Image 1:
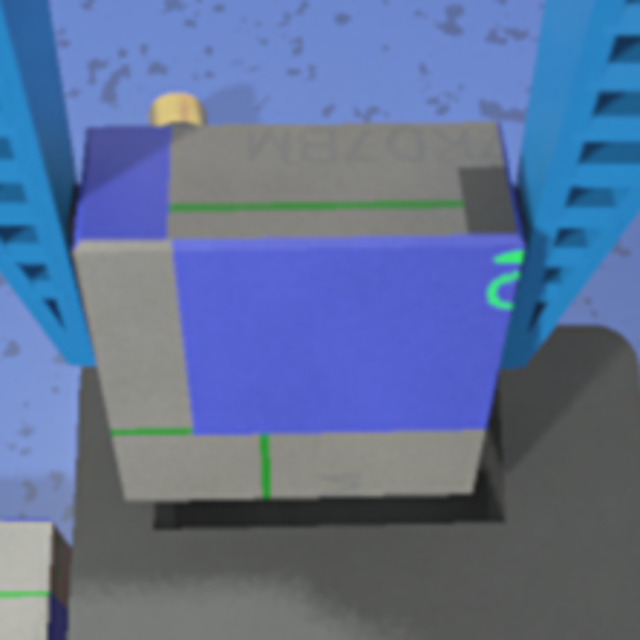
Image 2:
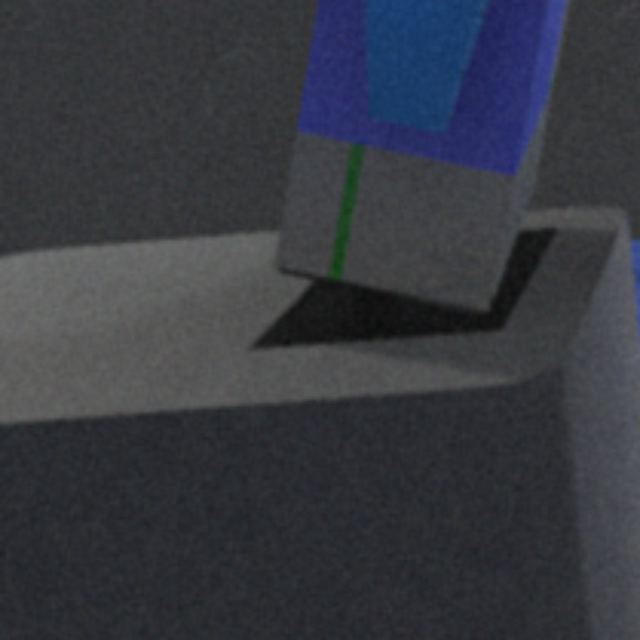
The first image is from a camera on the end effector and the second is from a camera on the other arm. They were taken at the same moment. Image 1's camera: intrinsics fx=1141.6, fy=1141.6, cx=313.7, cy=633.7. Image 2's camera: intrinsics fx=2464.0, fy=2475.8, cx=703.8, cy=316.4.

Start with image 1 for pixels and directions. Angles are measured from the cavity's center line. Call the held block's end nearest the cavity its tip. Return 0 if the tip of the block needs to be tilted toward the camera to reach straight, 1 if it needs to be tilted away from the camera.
1

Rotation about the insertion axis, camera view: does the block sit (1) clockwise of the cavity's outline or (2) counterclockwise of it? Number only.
2

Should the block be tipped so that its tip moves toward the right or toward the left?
Its tip should move toward the right.

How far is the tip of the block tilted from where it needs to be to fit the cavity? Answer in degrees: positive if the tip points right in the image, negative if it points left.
-4.2°

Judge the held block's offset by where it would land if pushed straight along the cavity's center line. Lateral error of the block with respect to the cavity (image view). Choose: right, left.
Left

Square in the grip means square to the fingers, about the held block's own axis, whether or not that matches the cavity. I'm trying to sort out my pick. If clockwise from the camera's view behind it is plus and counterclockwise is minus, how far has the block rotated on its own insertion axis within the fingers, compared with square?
-1.8°
